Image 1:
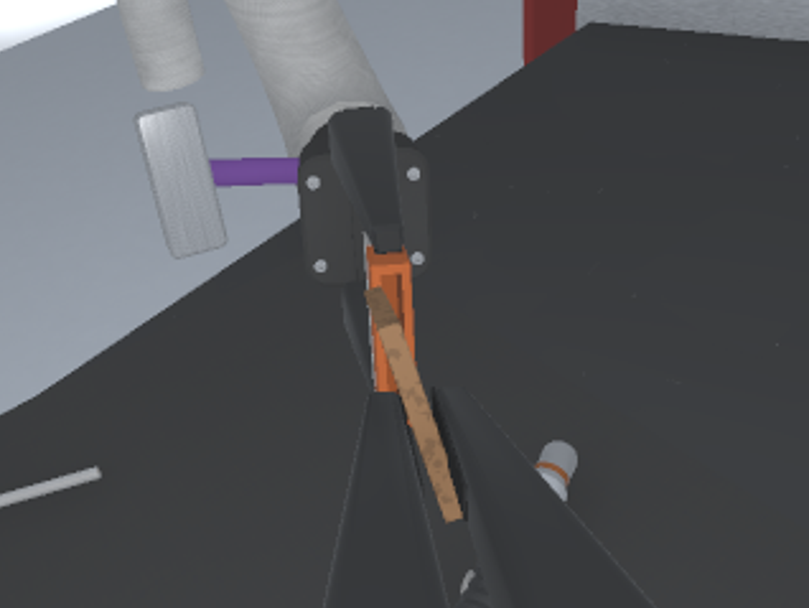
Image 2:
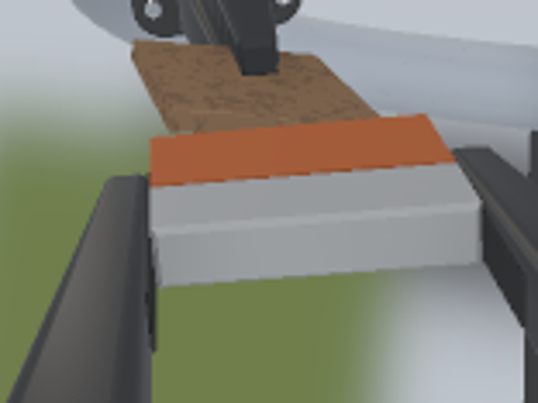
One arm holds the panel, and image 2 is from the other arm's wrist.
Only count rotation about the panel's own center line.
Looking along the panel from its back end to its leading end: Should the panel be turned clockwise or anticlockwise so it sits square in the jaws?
Clockwise

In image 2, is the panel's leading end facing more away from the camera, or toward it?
Toward

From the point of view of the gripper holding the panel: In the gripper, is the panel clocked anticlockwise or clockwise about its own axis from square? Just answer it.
Anticlockwise
